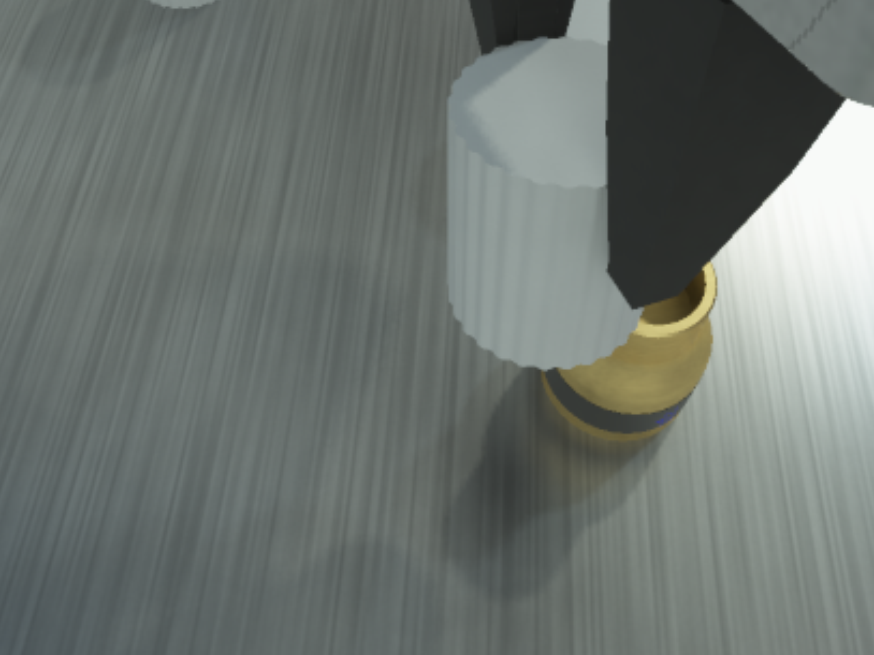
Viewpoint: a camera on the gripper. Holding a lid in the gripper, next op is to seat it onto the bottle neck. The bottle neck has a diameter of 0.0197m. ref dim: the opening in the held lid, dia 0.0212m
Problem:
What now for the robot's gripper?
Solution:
Tilt the lid's upper end 4° to the right and 10° toward the viewer, pivoting on its bottom. Move the lid 14 mm to the right and 13 mm away from the viewer. Then guide it straight on.
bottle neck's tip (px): (651, 276)
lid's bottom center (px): (545, 288)
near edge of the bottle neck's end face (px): (636, 332)
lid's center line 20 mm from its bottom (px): (558, 180)
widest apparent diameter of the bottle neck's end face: 136 px
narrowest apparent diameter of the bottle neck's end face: 112 px
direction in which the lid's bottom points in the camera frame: [0.00, 0.71, 0.71]
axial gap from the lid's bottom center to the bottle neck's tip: 10 mm
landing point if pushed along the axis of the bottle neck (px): (538, 320)
